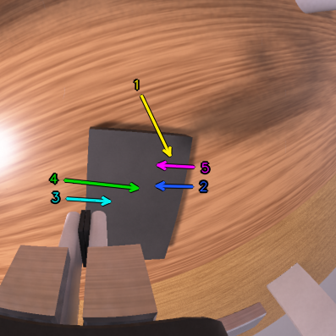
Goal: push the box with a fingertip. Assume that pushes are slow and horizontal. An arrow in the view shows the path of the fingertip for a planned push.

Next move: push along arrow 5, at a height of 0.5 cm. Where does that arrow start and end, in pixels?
From (193, 167) to (158, 165)

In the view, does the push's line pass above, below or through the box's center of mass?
Above it

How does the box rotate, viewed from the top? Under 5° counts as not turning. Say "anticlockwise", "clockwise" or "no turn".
anticlockwise
